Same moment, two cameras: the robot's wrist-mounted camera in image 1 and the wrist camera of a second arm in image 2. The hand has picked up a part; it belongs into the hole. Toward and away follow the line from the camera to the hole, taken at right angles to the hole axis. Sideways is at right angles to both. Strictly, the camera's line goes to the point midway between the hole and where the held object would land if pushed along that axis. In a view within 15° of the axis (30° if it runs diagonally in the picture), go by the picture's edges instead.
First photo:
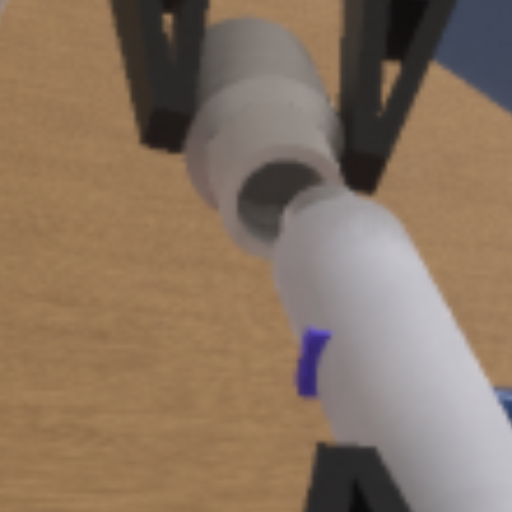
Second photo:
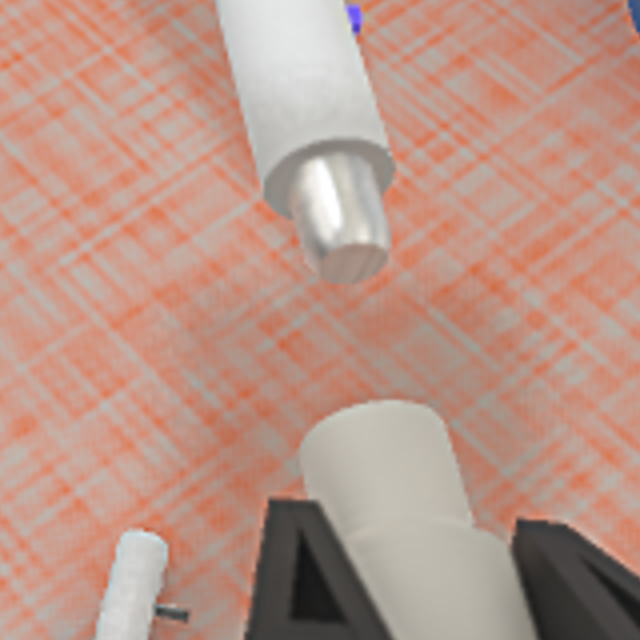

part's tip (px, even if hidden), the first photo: (320, 217)
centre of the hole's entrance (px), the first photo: (283, 203)
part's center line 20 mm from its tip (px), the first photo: (386, 357)
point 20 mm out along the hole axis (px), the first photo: (330, 335)
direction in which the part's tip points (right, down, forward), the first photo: [-0.05, -0.29, 0.95]
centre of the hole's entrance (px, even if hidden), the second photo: (372, 443)
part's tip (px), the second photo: (352, 263)
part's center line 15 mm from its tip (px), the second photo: (304, 92)
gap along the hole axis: 11.0 mm
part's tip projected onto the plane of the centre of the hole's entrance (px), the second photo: (391, 405)
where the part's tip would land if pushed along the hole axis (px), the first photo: (295, 151)
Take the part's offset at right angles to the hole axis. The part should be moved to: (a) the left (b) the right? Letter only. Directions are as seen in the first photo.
a
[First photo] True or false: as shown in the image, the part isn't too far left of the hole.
True
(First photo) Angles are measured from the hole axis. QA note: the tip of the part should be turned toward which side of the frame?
Right
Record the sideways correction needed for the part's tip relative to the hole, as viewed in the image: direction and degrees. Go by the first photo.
Right, 2°
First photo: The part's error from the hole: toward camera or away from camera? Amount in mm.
Toward camera, 3.6 mm.
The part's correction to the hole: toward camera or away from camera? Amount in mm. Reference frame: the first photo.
Away from camera, 3.6 mm.
